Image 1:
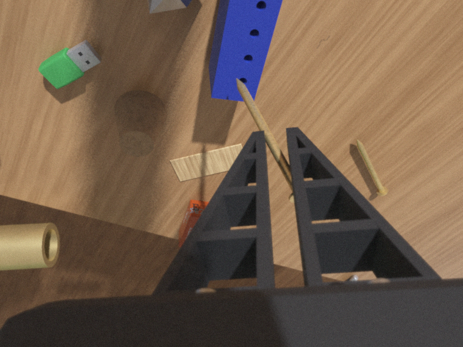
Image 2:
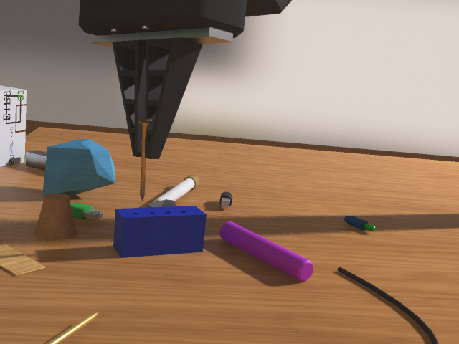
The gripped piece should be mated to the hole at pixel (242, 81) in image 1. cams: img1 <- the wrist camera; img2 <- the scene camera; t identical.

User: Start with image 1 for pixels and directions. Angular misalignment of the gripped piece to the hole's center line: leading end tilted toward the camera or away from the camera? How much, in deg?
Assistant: 13 degrees toward
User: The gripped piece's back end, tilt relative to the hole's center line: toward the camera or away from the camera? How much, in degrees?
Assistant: 13 degrees away
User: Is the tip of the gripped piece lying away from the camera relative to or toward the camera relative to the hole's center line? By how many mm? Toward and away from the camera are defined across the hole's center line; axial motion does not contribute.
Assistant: 7.3 mm toward
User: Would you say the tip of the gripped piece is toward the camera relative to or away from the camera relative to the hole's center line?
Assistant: toward
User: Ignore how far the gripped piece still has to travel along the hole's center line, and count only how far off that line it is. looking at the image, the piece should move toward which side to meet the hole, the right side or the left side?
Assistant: the right side
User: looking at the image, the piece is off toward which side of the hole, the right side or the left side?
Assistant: the left side
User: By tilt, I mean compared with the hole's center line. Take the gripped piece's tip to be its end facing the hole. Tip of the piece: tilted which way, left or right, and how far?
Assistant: 13° to the left
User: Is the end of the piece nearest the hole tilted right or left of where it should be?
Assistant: left
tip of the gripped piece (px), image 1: (236, 78)
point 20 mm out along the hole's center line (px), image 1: (247, 105)
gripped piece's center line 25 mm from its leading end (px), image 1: (257, 116)
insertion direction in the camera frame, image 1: [-0.09, -0.71, 0.69]
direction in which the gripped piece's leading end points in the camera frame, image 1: [-0.35, -0.79, 0.51]
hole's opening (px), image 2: (135, 213)
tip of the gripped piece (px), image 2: (142, 200)
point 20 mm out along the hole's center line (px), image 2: (137, 187)
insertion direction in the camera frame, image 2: [-0.10, 0.97, 0.22]
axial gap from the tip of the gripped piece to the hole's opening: 8.0 mm
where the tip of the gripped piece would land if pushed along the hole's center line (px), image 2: (141, 211)
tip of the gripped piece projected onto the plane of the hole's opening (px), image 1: (235, 69)
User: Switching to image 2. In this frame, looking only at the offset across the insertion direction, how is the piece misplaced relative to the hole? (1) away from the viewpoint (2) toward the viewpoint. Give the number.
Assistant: 1
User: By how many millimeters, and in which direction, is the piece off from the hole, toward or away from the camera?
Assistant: 6.6 mm away from the camera
